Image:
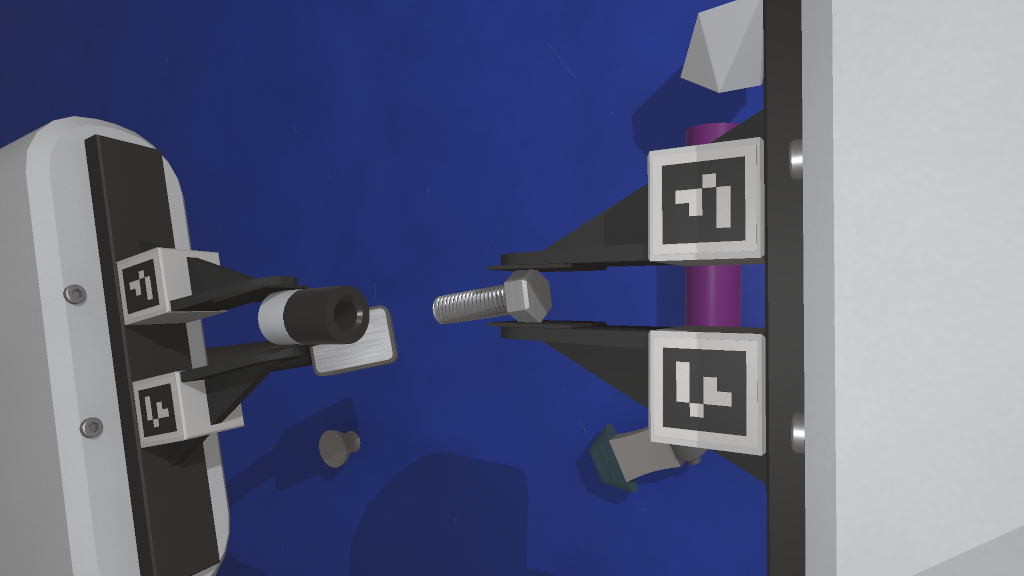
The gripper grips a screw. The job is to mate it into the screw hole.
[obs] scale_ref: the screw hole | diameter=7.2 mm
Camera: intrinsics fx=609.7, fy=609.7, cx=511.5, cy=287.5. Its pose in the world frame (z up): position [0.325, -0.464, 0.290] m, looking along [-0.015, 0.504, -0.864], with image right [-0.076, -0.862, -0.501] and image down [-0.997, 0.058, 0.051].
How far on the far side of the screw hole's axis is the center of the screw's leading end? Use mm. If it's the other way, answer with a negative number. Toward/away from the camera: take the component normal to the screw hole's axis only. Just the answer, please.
-2

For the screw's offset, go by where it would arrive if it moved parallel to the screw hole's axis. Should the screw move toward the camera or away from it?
away

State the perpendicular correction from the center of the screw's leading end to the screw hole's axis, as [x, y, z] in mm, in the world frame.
[-0.1, -0.1, -1.5]
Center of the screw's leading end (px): [441, 310]

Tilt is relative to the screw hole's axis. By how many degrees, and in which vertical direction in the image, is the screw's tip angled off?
5.2° down

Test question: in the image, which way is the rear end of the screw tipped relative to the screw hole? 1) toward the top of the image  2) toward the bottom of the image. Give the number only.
1

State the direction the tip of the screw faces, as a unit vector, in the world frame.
[-0.09, 0.99, -0.05]

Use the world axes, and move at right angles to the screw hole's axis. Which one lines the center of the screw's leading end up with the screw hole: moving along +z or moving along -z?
-z
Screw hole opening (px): [348, 314]
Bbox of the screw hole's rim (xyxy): [336, 299, 359, 330]
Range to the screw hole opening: 14.7 cm
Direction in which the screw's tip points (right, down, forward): [-0.83, 0.15, 0.54]
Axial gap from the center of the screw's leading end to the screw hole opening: 29 mm
